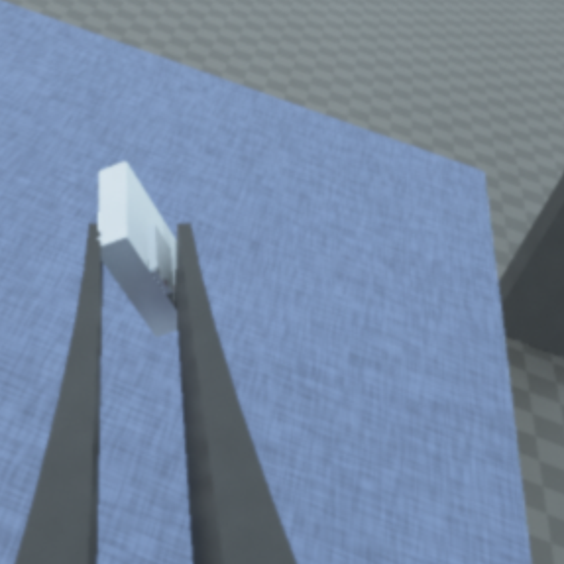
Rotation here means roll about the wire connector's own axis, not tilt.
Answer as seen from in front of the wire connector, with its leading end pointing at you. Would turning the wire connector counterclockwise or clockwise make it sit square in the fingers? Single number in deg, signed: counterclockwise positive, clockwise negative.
+26
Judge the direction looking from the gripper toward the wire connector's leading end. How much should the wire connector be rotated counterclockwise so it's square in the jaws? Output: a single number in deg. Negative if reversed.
-26
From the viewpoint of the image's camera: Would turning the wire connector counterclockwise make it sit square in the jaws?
no
